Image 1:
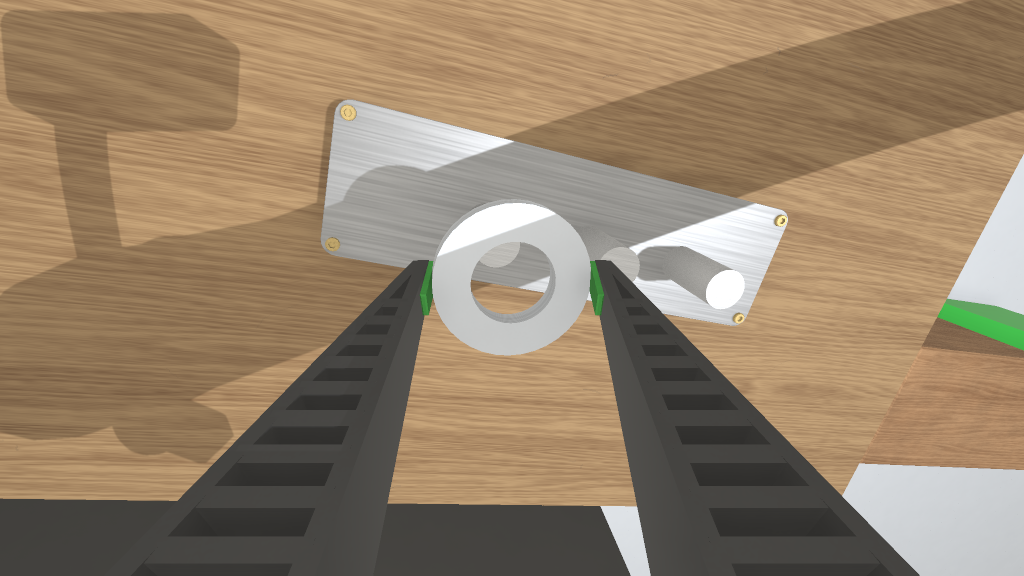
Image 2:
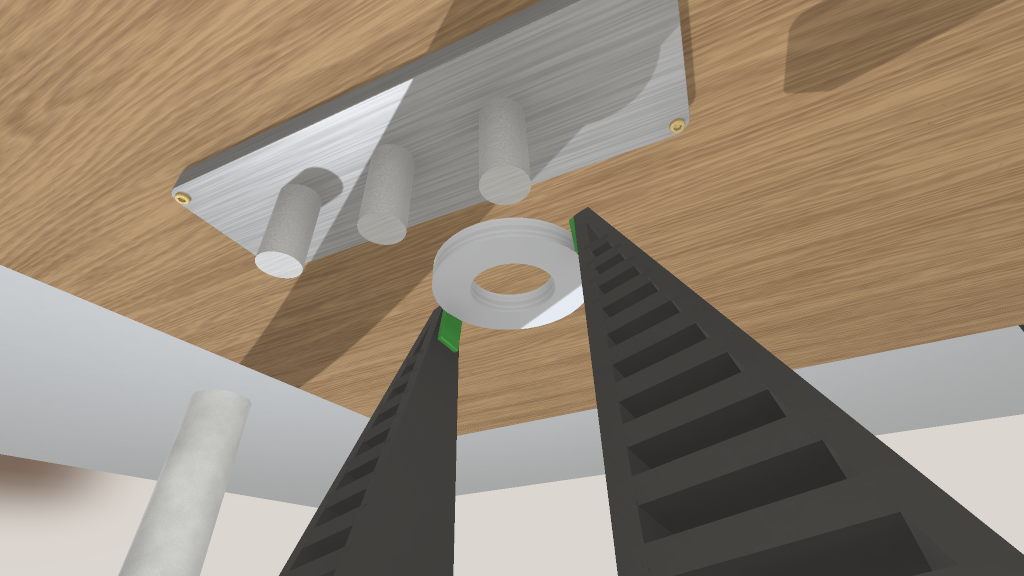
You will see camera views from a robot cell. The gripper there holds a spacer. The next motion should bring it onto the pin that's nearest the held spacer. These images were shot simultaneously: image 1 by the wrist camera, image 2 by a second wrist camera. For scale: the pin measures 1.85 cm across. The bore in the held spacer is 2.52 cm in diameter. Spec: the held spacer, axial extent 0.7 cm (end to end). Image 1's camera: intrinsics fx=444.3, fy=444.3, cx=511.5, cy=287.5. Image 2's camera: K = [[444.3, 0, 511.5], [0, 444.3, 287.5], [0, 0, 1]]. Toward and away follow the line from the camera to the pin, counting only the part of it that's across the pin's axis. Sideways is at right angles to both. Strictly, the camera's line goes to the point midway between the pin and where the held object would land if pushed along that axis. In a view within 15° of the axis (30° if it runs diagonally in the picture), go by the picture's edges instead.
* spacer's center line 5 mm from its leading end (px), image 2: (512, 284)
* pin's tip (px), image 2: (505, 186)
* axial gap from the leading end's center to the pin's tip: 38.2 mm
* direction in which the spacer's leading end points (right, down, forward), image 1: [-0.17, -0.35, 0.92]
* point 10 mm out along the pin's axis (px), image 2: (506, 206)
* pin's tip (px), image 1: (496, 244)
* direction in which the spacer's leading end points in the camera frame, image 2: [-0.04, -0.82, 0.57]
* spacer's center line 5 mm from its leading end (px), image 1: (512, 281)
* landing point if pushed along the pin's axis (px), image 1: (494, 244)
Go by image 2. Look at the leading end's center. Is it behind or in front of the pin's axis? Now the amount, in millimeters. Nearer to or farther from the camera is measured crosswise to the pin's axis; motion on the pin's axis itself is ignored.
in front, 0.5 mm
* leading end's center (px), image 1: (510, 276)
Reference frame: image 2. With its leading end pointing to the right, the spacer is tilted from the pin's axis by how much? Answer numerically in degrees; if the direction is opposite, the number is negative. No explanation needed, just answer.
0
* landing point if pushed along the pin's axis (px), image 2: (507, 184)
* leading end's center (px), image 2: (511, 271)
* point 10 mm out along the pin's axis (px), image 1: (500, 251)
